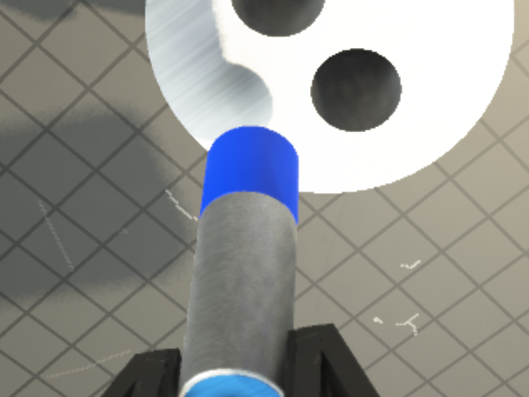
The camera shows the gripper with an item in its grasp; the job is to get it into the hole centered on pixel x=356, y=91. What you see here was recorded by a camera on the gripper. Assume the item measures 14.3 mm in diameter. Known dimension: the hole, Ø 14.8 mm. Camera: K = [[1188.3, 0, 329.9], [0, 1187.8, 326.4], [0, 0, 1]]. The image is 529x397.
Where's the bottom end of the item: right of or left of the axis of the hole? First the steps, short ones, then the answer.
Leading end at (253, 161), hole at (356, 91)
Gap along the axis ≈ 13.4 mm
Pushed straight in, it lands at (255, 121)
Its miss has a component of 101.0 px left
Scale that way ≈ 6.16 px/mm
Offset = 101.0 / 6.16 = 16.4 mm
So: left
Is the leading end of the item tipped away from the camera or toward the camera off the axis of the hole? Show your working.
Leading end at (253, 161)
30 mm back along its center line: (242, 297)
If it were straight, that would be at (247, 271)
The difference has a component of 28.1 px away from the camera
At about 6.06 px/mm, that's 28.1 / 6.06 = 4.6 mm
Its rear end leans asin(4.6 / 30) = 9° that way, so its leading end points toward the camera
So: toward
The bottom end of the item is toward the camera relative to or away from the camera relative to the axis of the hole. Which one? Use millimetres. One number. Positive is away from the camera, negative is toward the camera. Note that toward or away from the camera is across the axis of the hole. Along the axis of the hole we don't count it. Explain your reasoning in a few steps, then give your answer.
Leading end at (253, 161), hole at (356, 91)
Gap along the axis ≈ 13.4 mm
Pushed straight in, it lands at (255, 121)
Its miss has a component of 29.1 px away from the camera
Scale that way ≈ 5.61 px/mm
Offset = 29.1 / 5.61 = 5.2 mm
So: +5.2
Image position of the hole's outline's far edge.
(355, 132)
